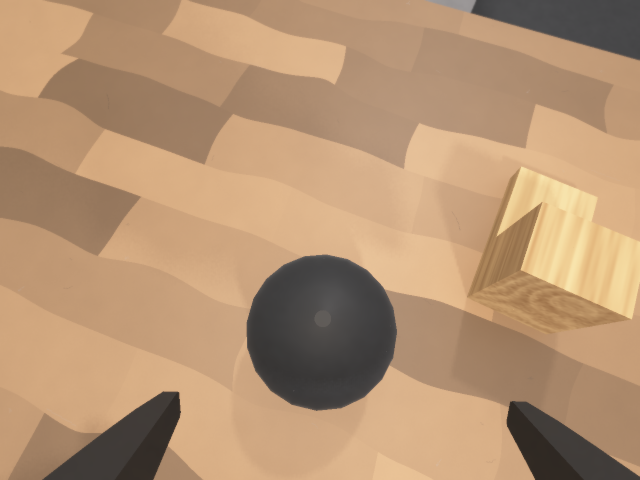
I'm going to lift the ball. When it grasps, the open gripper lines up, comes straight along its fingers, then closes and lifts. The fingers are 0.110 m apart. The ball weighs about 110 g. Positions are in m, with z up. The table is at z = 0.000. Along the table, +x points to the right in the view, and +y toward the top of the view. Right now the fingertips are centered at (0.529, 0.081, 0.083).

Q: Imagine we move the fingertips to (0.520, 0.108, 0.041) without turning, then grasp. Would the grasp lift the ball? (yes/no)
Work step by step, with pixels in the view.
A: Open fingertips: (199, 333) and (436, 340)
Their height above the table: 0.041 m
Way in: clear.
The fingers overlap it by 0.029 m from their tips.
Width at the pads: 0.068 m
Once gripped, the pads press on it about 15° from head-on.
Weight: about 110 g
Center of mass: (321, 329)
The pads can hold that.
Answer: yes
